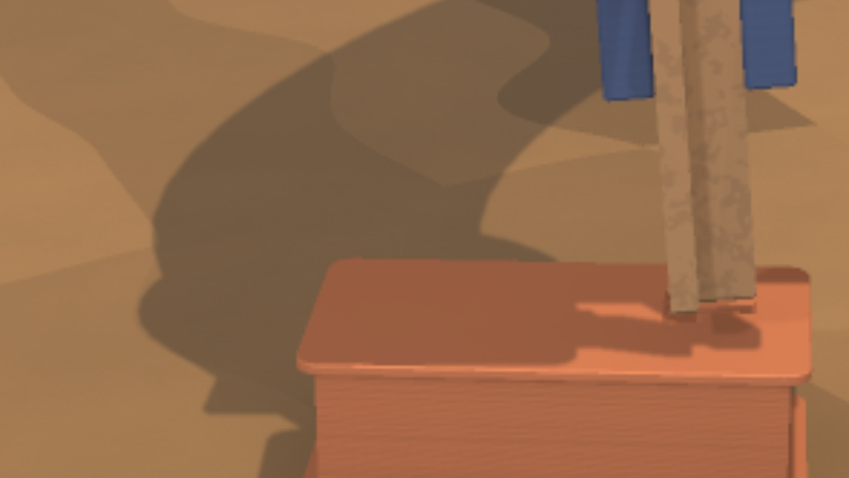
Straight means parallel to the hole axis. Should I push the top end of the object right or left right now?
Right

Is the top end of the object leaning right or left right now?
Left

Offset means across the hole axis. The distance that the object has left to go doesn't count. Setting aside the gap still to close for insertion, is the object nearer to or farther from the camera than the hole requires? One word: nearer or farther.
nearer
